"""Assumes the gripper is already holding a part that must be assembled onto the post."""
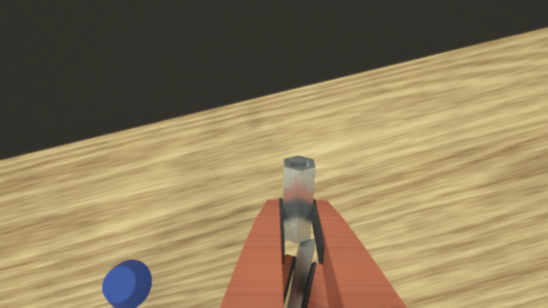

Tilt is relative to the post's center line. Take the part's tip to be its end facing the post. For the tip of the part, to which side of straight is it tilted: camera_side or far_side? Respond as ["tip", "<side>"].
["tip", "far_side"]
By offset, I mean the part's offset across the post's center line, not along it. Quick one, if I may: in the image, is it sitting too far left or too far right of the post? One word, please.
left
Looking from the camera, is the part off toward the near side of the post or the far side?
Far side
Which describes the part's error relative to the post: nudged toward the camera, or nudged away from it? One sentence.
It's nudged away from the camera.
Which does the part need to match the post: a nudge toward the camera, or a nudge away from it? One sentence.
It needs a nudge toward the camera.
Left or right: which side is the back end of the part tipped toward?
Left
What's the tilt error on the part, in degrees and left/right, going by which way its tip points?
7° right
